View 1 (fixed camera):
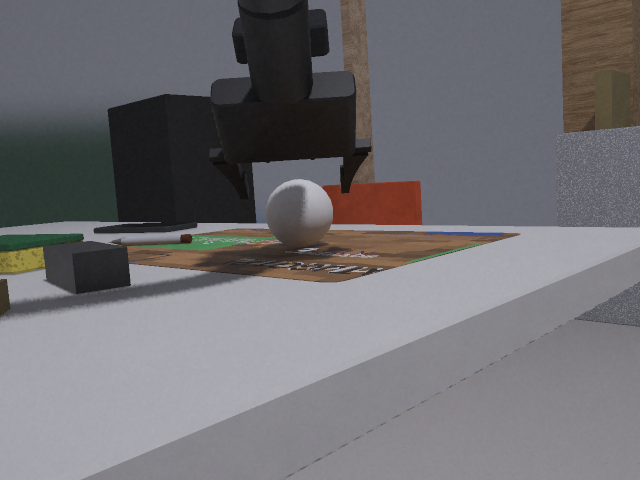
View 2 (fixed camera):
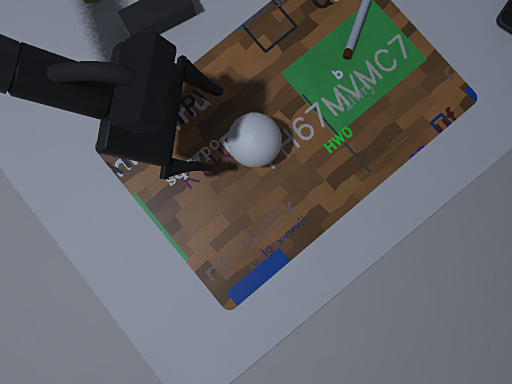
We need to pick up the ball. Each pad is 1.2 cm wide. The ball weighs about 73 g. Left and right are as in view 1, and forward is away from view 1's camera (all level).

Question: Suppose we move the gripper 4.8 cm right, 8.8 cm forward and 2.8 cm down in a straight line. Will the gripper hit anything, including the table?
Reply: Yes.
